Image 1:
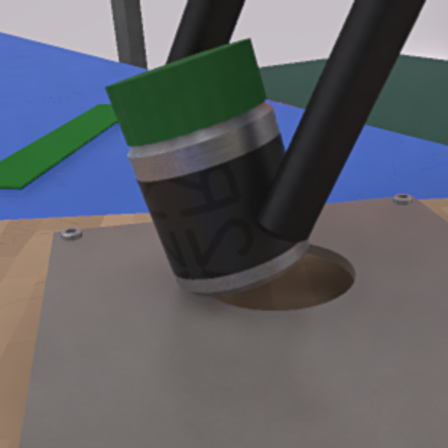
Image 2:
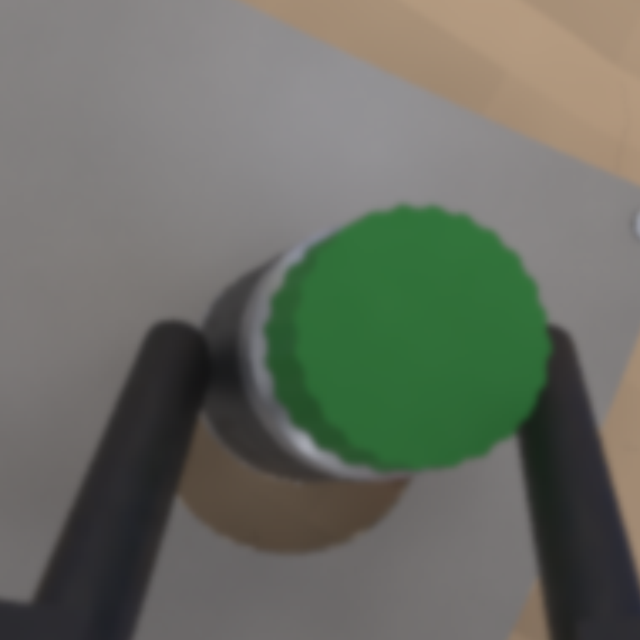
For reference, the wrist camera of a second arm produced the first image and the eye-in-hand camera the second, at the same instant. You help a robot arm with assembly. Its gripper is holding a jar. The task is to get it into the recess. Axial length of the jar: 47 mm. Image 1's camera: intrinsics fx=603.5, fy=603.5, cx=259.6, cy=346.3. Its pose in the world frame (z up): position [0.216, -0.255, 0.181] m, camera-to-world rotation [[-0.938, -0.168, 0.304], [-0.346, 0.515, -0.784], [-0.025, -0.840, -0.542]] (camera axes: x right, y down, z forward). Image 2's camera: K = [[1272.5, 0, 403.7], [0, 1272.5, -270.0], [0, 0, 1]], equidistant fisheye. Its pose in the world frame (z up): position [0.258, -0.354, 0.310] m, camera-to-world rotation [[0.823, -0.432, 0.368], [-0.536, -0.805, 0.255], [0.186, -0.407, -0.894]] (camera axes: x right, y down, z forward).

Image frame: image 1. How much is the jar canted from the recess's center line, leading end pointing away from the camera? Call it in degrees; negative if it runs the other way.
-4
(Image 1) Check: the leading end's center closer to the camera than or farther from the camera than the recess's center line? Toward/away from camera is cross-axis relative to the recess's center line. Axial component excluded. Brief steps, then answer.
Leading end at x=245, y=267, recess at x=276, y=272
Gap along the axis ≈ 4.1 mm
Pushed straight in, it lands at x=245, y=282
Its miss has a component of 9.2 px closer to the camera
Scale that way ≈ 1.78 px/mm
Offset = 9.2 / 1.78 = 5.2 mm
Answer: Closer
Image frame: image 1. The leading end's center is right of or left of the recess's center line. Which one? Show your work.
Leading end at x=245, y=267, recess at x=276, y=272
Gap along the axis ≈ 4.1 mm
Pushed straight in, it lands at x=245, y=282
Its miss has a component of 31.2 px left
Scale that way ≈ 4.0 px/mm
Offset = 31.2 / 4.0 = 7.8 mm
Answer: Left
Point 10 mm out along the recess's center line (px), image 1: x=276, y=235
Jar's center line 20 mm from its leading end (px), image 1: x=218, y=188
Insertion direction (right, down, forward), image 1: [0.02, 0.84, 0.54]
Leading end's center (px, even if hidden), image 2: x=297, y=373
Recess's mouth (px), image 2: x=291, y=430
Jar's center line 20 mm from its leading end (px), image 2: x=344, y=359
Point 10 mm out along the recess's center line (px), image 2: x=298, y=439
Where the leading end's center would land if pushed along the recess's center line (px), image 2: x=294, y=370
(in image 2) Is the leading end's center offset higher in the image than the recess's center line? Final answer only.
Yes
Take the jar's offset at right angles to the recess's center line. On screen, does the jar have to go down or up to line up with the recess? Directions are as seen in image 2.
Down
